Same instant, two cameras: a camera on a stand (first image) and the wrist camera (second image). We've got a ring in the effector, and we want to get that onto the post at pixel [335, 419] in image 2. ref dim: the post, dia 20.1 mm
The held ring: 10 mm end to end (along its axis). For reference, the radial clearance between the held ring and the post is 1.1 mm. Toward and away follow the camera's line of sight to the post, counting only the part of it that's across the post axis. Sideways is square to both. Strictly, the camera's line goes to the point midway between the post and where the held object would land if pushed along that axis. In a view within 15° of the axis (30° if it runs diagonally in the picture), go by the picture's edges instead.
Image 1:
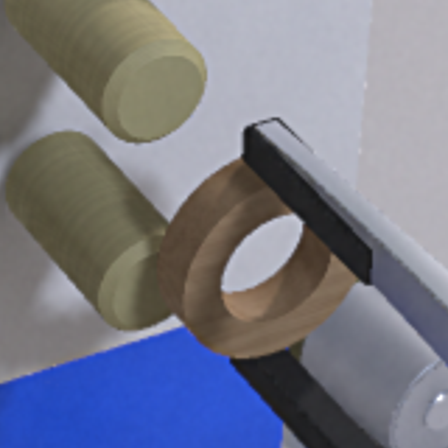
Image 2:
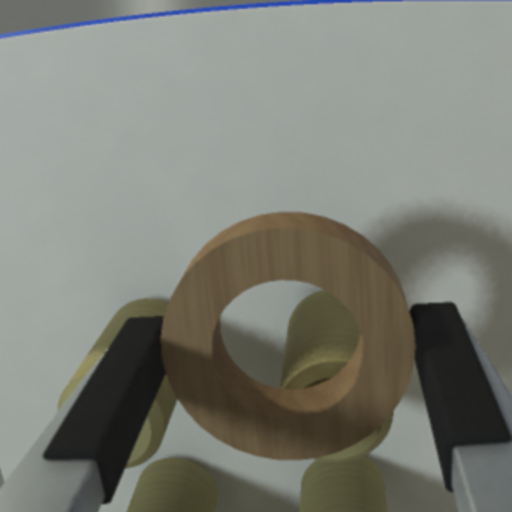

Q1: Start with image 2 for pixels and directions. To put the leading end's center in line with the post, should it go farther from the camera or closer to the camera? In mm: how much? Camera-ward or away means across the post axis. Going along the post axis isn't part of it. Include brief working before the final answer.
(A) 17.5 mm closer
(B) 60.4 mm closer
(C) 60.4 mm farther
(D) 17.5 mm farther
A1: Image 2: leading end at (290, 326), post at (335, 419)
Image 1: leading end at (249, 238), post at (153, 290)
Let g be the gap along the axis, d the offset away from image 2's camera, and s the offset to the right in image 2
s ≈ -8.0 mm
In image 2 it looks -14.8 mm out along the axis: 0.5 g + 0.87 d + 0.05 s = -14.8
In image 1 it looks 4.4 mm out along the axis: 0.72 g - 0.43 d + 0.53 s = 4.4
Solving: g = 1.6 mm, d = -17.5 mm
Answer: D
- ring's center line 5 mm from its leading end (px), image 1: (263, 254)
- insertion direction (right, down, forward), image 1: [-0.52, -0.59, 0.62]
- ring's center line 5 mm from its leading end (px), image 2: (288, 339)
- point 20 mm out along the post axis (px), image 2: (336, 486)
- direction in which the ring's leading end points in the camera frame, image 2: [-0.03, -0.38, 0.93]
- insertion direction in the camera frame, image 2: [-0.03, -0.38, 0.93]
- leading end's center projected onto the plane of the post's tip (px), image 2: (290, 322)
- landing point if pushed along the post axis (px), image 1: (244, 234)
